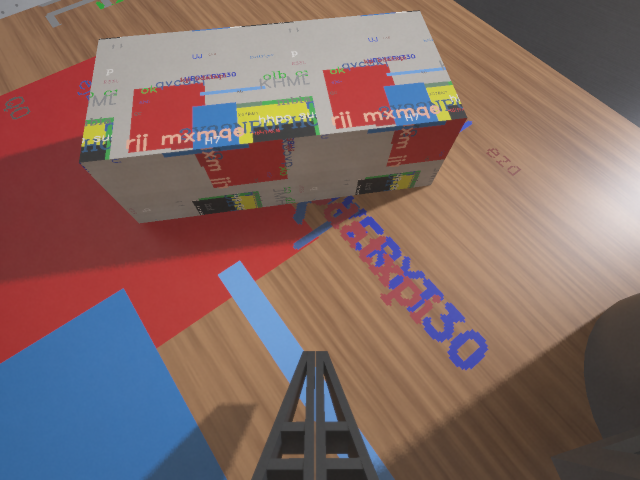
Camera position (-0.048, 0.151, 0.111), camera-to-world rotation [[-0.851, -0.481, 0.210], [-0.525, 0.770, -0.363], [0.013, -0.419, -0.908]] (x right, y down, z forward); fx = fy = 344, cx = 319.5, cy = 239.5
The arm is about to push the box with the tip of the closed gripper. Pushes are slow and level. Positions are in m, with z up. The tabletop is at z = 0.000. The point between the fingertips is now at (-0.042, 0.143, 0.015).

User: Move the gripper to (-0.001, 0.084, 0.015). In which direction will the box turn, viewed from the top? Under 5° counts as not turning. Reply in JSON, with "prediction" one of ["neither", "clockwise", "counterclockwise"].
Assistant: {"prediction": "counterclockwise"}

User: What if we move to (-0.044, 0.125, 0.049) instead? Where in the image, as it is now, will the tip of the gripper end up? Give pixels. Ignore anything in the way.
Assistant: (372, 261)
